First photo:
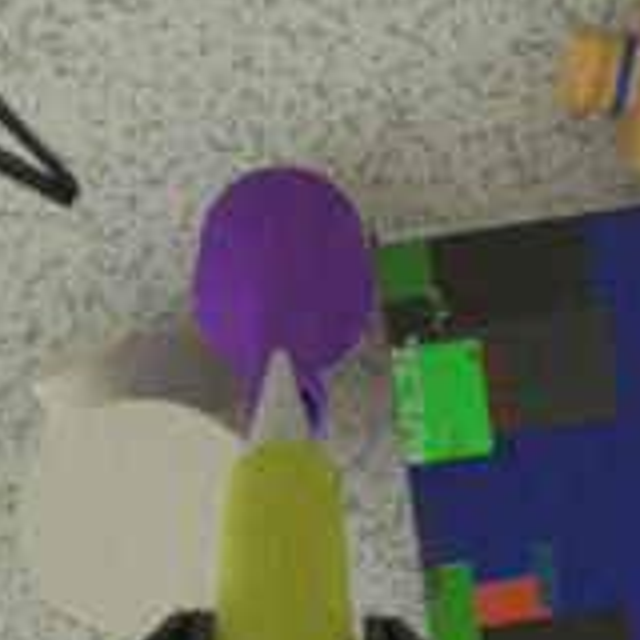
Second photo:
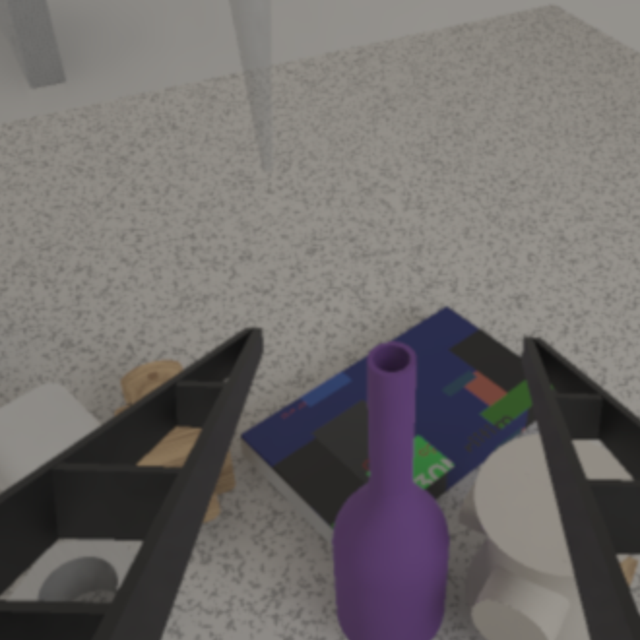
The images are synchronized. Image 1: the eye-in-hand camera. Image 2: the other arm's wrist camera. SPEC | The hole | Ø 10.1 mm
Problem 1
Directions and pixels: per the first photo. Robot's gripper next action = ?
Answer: Shift the grasped part 1 mm right and 31 mm to the far side. Then guide it straight in.
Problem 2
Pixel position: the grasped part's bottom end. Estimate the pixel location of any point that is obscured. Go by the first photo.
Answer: (280, 356)
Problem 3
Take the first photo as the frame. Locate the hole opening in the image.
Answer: (285, 412)
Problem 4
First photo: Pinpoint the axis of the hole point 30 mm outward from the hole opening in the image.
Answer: (287, 473)
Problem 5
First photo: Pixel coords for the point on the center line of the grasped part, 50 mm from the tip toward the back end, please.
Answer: (282, 495)
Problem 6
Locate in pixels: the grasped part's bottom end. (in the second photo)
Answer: (267, 169)
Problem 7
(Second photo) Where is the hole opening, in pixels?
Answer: (391, 358)
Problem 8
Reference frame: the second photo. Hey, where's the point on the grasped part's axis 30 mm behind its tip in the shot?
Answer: (253, 25)
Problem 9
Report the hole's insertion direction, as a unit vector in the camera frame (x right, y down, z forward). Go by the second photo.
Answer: [-0.03, 0.79, 0.61]
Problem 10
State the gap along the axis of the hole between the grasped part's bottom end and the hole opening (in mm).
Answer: 70 mm
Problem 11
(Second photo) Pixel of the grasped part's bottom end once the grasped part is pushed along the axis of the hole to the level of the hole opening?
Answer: (290, 409)
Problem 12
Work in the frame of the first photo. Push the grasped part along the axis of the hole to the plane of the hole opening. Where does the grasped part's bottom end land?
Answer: (278, 233)
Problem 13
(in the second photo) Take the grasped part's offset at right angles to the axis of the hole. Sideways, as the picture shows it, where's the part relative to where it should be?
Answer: Too far left
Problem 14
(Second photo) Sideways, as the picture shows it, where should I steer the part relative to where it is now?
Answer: Further right
